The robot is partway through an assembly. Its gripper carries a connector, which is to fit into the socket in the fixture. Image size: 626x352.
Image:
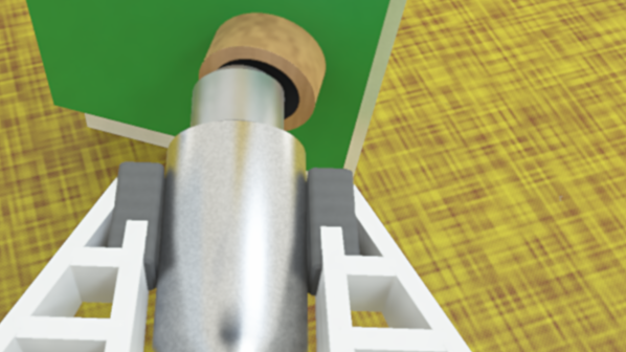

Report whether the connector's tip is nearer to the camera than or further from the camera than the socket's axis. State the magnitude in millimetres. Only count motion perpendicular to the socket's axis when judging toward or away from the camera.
nearer, 2.7 mm
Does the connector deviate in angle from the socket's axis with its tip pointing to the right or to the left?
left
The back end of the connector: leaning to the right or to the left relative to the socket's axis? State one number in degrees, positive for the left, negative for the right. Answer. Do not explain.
-16.3
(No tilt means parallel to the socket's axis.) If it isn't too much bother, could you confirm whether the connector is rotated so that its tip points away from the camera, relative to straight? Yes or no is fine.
No
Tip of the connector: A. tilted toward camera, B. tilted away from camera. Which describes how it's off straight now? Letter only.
A
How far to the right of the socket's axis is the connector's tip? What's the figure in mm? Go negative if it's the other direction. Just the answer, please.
-3.3
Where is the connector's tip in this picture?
(238, 84)
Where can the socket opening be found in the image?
(256, 91)
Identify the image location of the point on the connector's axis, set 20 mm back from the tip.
(235, 190)
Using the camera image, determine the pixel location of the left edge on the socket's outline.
(214, 75)
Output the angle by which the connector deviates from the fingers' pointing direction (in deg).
10.8°
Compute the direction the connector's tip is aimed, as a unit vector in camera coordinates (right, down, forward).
[0.03, -0.91, 0.42]
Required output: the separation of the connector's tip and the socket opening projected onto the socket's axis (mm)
2.2 mm
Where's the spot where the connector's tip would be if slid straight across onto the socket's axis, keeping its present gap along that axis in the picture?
(252, 101)
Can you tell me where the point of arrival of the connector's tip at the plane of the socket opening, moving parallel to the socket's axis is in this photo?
(242, 75)
